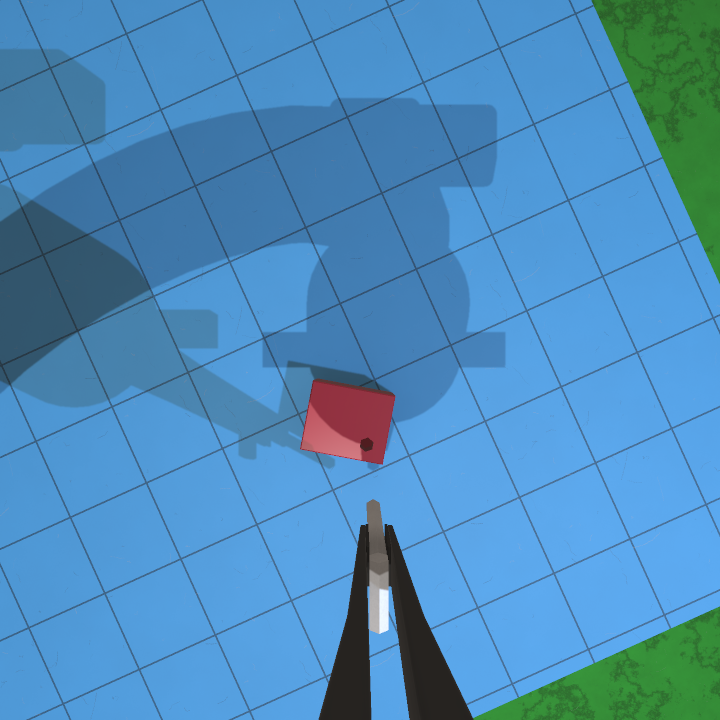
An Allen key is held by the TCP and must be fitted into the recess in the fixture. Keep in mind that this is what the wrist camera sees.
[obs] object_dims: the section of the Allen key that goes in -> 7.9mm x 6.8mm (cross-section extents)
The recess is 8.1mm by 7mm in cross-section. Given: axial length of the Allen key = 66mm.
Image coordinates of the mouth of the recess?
[366, 444]
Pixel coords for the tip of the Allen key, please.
[373, 506]
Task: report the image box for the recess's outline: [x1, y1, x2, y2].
[359, 437, 373, 451]
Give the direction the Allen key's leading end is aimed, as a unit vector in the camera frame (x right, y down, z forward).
[0.00, 0.00, 1.00]
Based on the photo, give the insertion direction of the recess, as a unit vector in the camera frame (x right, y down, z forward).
[0.00, 0.00, 1.00]
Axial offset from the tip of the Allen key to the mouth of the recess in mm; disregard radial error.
Unclear from nearly end-on: probably 0 to 18 mm. A side view would settle it.
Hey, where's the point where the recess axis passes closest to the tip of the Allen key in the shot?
[366, 448]
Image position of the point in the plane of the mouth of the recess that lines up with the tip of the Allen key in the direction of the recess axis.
[372, 499]
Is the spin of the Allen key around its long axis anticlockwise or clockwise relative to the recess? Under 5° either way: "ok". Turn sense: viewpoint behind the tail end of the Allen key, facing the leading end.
anticlockwise
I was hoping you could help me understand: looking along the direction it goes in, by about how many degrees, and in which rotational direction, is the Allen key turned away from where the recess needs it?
11° counterclockwise
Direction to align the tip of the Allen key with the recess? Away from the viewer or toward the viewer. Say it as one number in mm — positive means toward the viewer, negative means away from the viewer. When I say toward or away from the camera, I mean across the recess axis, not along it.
+30.6
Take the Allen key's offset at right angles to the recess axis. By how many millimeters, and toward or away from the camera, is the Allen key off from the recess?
30.6 mm away from the camera.
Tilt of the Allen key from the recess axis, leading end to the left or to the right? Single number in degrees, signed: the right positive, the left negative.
0
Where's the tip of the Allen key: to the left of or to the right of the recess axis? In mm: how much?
0.7 mm right
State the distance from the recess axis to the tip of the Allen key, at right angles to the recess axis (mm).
30.6
